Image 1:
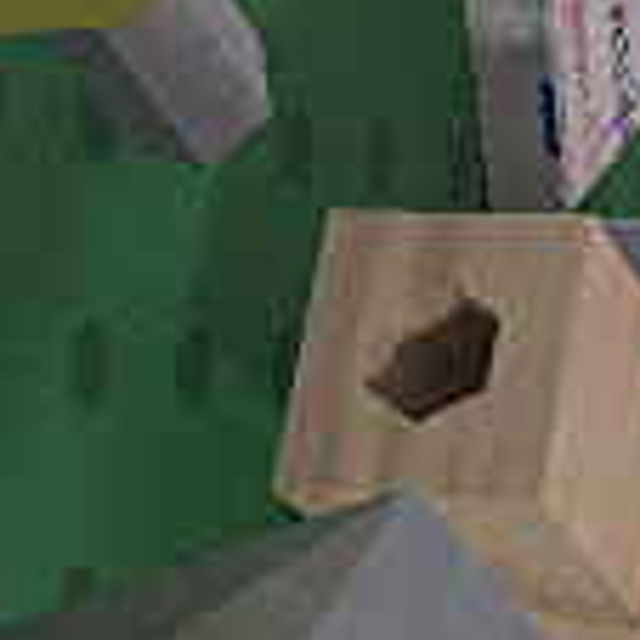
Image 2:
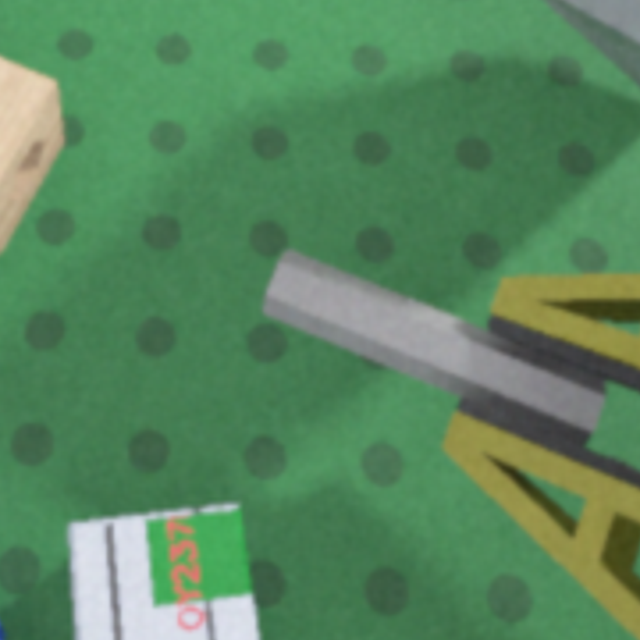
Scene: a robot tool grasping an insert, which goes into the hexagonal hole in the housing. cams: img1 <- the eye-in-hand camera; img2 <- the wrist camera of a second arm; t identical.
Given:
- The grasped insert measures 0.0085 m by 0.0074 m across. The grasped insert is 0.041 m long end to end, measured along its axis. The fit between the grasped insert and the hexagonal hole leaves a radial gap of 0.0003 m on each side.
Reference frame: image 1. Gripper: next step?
Tilt the insert's tail end 3 degrees to the left, pivoting on its tip. Twist it 19 degrees clockwise, as seen from its tail end. Shift the insert 0.8 mm to the right. Then slide it straight in.
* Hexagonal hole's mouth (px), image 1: (430, 352)
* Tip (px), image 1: (198, 98)
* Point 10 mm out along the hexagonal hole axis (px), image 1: (375, 286)
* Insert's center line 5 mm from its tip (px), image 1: (165, 54)
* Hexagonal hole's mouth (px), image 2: (27, 169)
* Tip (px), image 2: (275, 280)
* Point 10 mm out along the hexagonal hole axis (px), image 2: (96, 199)
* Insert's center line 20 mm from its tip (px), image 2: (427, 344)
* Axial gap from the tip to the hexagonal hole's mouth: 35.0 mm
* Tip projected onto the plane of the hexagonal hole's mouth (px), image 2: (28, 172)
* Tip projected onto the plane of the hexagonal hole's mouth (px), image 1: (417, 352)
